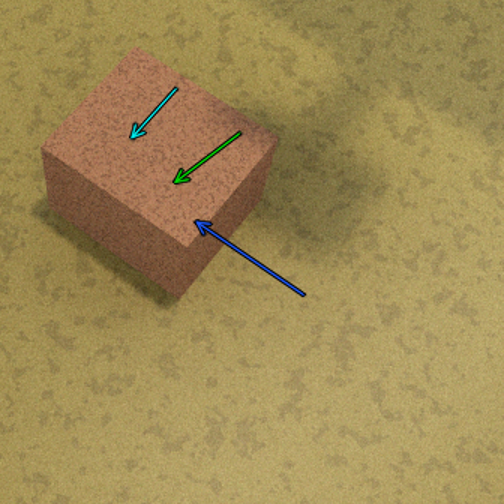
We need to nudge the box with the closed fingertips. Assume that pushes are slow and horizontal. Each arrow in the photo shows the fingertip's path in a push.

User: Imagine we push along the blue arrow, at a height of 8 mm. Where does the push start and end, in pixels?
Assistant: From (303, 294) to (197, 222)

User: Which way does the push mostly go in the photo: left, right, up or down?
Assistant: left

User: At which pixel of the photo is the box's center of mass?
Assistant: (157, 174)

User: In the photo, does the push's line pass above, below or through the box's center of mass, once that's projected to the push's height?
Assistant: Through it

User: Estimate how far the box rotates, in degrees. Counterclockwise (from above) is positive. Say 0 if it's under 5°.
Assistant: 0
